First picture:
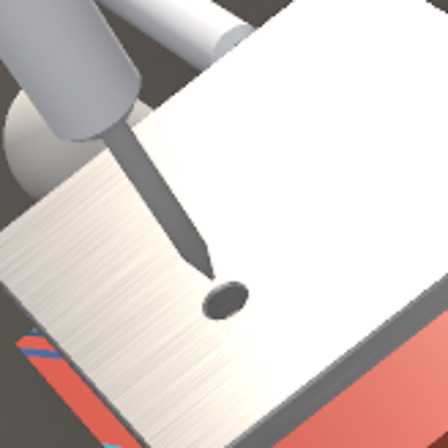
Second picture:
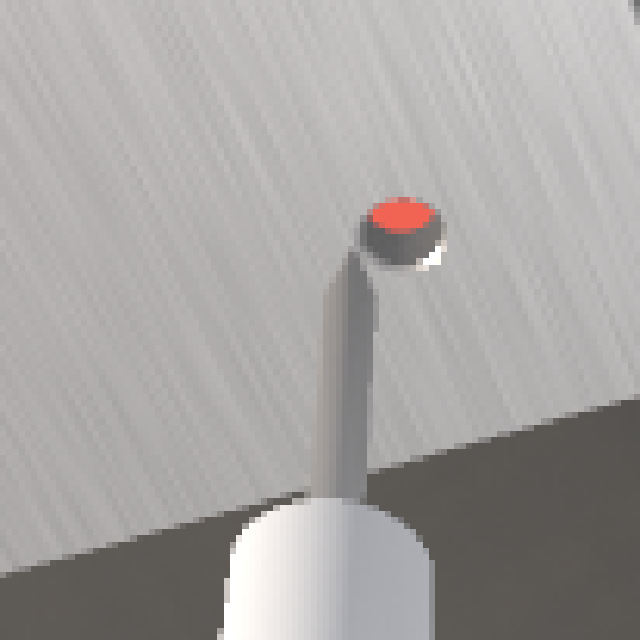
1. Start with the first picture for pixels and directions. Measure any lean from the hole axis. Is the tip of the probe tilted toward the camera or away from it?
toward
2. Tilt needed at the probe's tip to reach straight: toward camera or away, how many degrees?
Away, 3°
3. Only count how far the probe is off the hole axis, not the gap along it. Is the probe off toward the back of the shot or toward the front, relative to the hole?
Toward the back
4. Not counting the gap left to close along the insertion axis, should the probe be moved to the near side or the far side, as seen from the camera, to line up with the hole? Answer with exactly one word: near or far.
near
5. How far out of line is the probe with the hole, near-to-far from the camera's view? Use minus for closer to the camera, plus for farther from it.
+3.4 mm
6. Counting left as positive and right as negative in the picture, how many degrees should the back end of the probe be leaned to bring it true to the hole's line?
-4°
